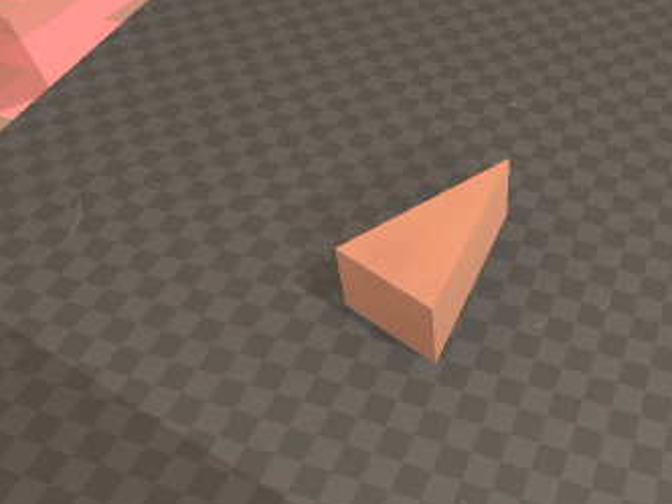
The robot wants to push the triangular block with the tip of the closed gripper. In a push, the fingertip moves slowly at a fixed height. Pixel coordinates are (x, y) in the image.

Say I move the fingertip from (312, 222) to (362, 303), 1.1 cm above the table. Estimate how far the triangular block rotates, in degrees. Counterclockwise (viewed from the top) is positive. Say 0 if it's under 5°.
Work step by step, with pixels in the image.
In the image, it goes mostly down.
The center of mass is at (430, 263). Projected to the push's height, it's at (430, 268).
The push's line passes left of the center of mass.
Pushing down, left of the center of mass, turns it counterclockwise.
Answer: 27
